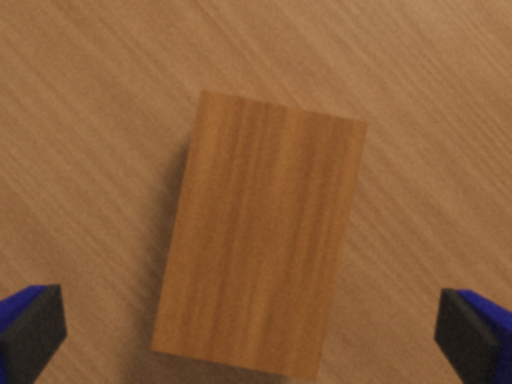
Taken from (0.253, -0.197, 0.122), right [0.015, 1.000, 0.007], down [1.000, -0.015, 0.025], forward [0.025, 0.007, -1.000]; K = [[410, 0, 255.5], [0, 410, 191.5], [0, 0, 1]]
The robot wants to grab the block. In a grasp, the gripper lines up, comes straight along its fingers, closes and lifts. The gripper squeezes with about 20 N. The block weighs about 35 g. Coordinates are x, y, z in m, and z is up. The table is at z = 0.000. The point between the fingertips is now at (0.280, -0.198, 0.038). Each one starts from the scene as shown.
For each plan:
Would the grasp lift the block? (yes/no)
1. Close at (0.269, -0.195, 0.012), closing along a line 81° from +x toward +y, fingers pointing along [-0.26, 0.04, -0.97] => yes
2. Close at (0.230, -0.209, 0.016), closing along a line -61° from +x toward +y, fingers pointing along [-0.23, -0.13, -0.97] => no
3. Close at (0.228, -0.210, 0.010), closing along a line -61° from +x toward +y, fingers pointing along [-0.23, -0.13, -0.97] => no
